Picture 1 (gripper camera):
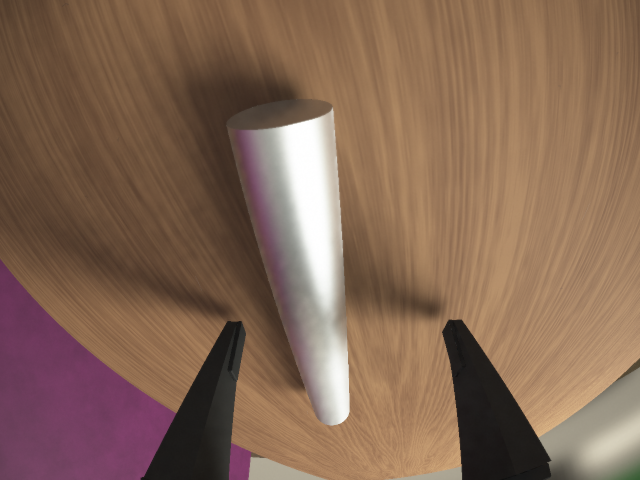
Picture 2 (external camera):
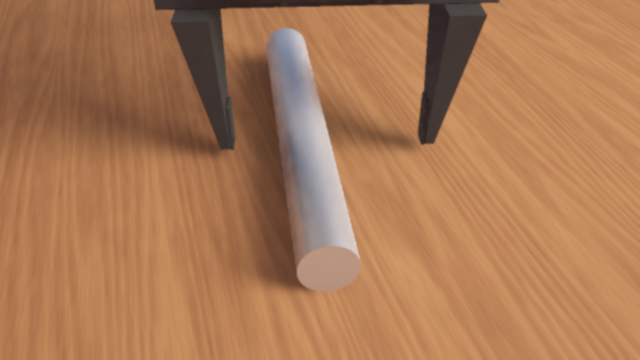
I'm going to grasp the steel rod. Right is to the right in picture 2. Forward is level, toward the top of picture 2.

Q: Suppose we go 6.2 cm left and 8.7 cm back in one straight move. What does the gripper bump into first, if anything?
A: The steel rod
